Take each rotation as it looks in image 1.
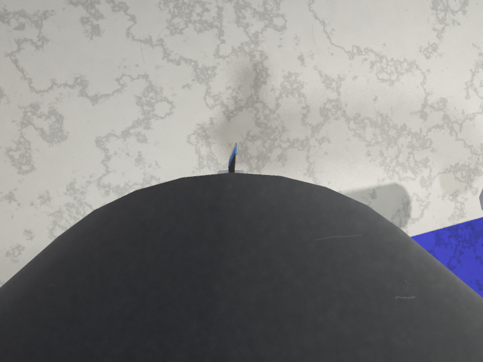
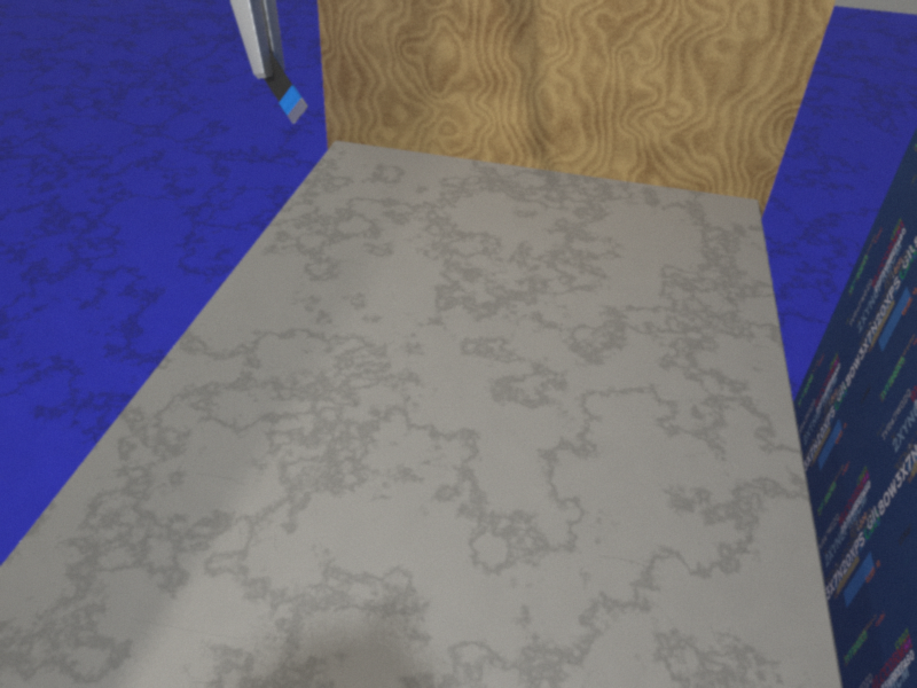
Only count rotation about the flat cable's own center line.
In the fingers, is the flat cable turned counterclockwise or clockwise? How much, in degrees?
19 degrees clockwise
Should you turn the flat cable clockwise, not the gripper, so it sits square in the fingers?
No
